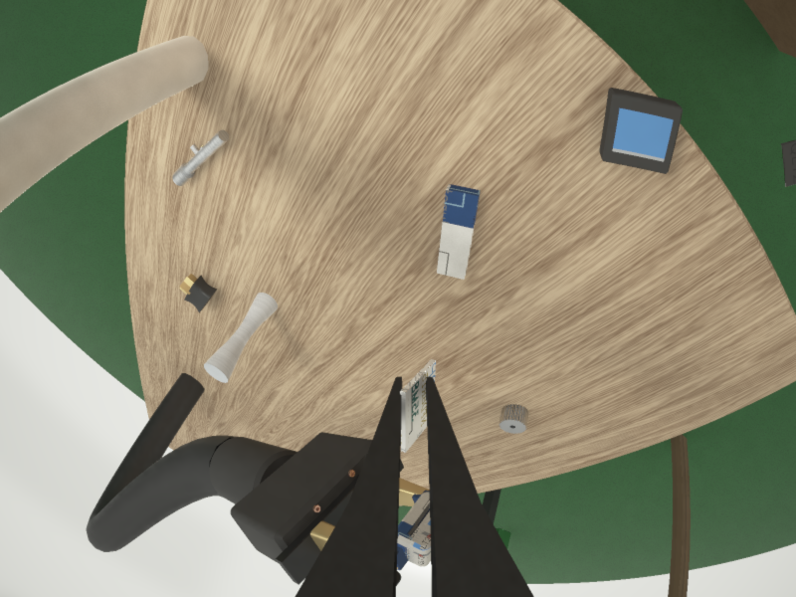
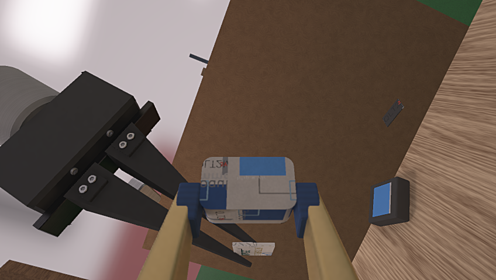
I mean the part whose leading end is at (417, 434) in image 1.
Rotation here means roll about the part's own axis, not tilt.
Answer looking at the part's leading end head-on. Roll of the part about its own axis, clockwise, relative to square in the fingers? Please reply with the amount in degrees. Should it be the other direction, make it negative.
-30
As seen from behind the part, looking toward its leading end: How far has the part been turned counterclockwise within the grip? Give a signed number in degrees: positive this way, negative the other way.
-30
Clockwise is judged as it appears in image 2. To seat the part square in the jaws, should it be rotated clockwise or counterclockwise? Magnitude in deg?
30 degrees clockwise
